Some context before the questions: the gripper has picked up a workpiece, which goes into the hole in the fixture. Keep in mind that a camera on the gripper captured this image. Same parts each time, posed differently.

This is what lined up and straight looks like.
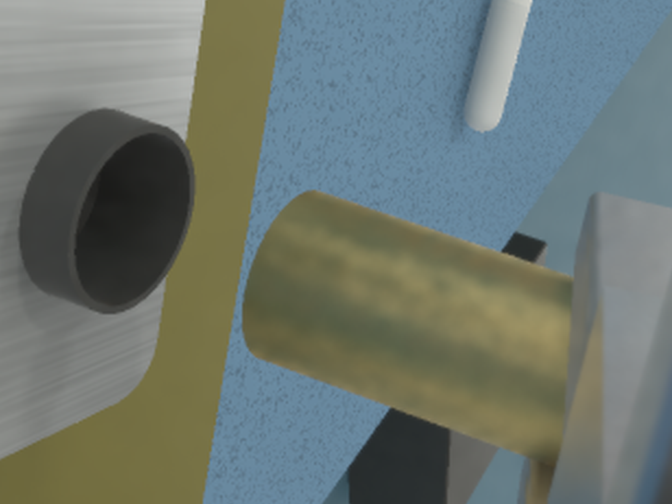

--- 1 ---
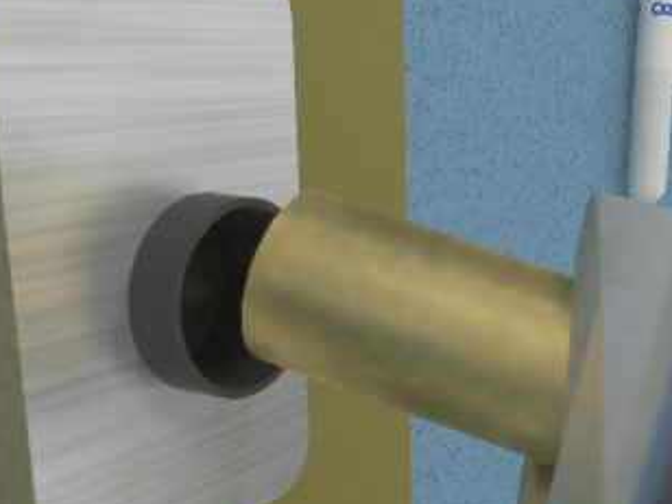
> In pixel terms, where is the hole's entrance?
[247, 298]

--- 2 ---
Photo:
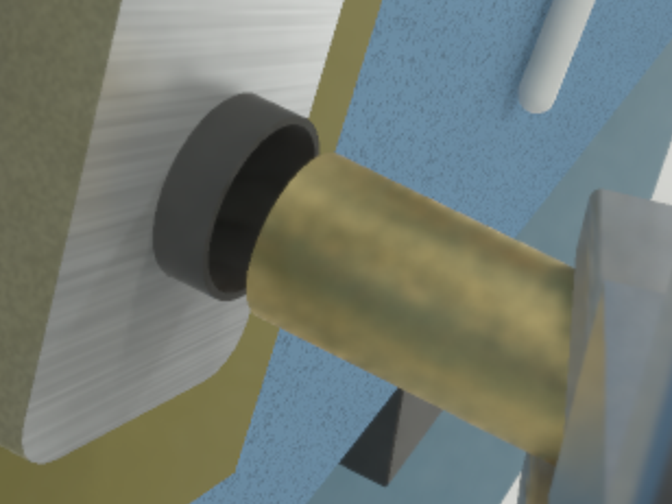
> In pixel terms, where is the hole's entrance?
[264, 210]

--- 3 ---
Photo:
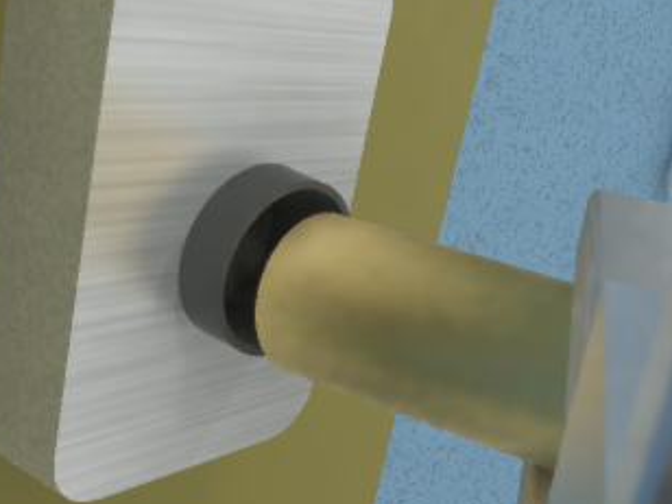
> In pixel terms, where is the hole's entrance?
[288, 270]

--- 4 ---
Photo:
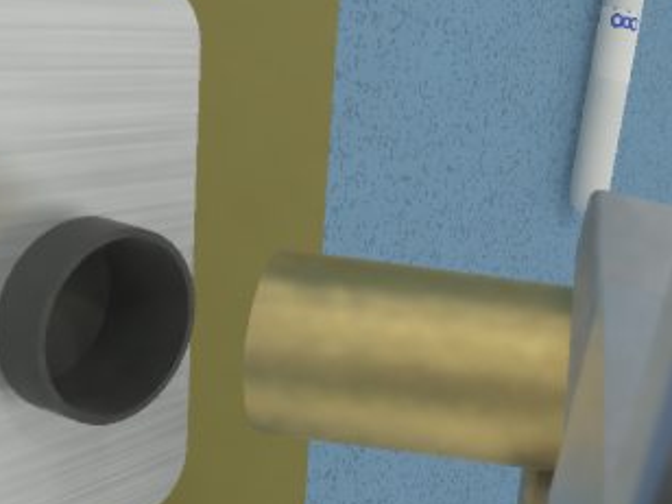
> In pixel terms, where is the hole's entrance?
[122, 327]

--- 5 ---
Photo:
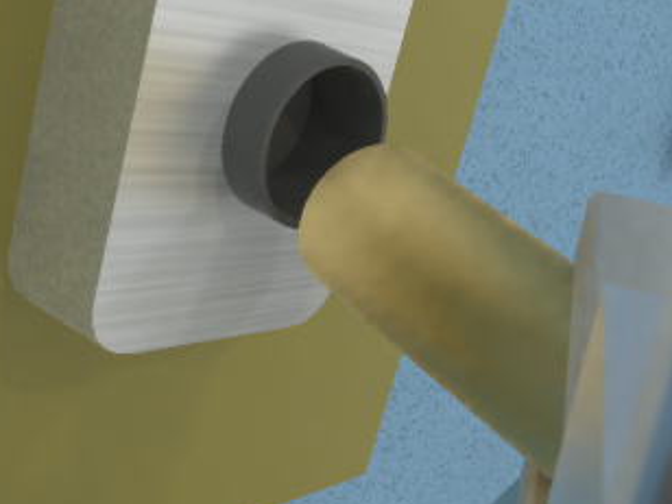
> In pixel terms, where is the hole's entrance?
[327, 145]

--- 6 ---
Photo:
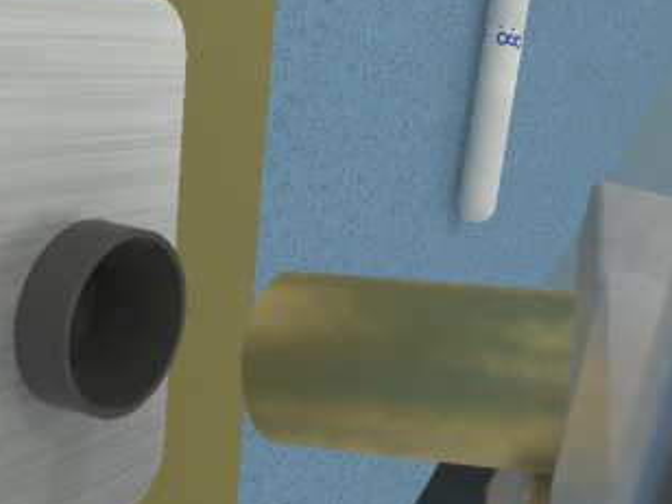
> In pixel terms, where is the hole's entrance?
[129, 324]

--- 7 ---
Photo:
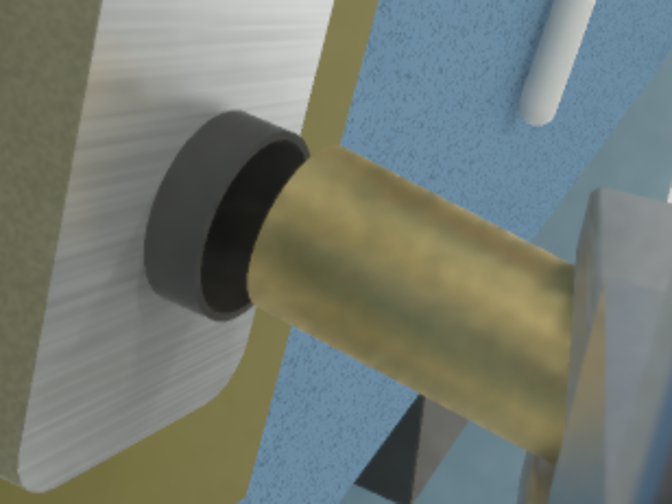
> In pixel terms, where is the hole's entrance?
[257, 227]
